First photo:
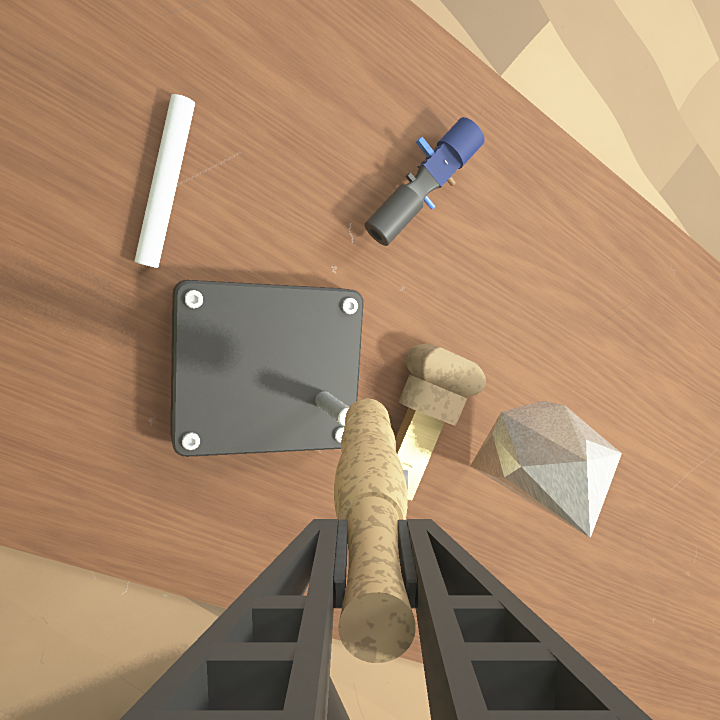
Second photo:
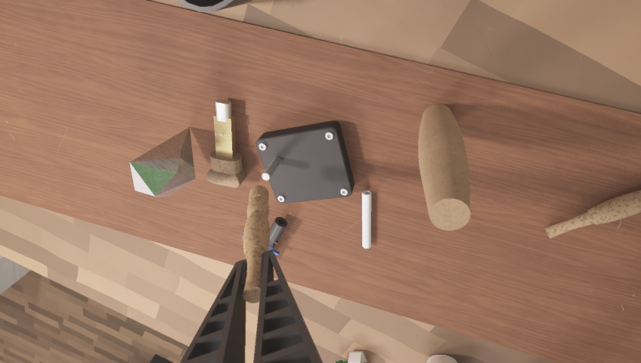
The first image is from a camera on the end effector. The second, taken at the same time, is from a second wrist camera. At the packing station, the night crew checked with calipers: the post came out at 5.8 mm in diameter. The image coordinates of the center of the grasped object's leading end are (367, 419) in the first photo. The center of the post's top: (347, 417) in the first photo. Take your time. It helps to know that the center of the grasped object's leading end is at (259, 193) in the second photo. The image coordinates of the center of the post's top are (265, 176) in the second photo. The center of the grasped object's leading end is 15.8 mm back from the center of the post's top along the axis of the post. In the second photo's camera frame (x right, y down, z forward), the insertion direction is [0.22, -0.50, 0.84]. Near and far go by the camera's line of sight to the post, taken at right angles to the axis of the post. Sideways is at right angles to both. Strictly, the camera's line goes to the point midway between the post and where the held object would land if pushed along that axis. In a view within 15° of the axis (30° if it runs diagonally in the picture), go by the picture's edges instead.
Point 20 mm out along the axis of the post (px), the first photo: (372, 436)
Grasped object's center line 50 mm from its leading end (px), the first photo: (370, 488)
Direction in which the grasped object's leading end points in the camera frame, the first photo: [0.00, -0.15, 0.99]
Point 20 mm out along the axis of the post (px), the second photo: (254, 192)
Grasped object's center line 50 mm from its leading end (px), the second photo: (256, 237)
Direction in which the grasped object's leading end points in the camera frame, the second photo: [-0.13, -0.42, 0.90]
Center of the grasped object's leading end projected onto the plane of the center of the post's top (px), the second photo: (267, 181)
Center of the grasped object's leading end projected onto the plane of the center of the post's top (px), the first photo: (347, 406)

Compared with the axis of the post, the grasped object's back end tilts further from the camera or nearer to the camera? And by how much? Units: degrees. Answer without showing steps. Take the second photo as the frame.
Nearer, 16°

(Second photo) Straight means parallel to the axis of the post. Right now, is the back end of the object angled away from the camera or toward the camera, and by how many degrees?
Toward the camera, 16 degrees

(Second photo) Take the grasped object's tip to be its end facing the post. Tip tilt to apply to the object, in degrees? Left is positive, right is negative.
-13°

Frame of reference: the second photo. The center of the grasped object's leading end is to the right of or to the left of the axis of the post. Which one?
Right

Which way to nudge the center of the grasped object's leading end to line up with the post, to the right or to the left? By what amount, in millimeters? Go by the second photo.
Left, 2.7 mm

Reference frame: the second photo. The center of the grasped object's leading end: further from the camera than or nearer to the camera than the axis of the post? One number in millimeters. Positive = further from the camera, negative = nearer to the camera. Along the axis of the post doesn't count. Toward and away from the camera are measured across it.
2.1

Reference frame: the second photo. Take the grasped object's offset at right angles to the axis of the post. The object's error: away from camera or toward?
Away from the camera.

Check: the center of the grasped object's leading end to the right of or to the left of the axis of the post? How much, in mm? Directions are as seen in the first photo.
0.0 mm
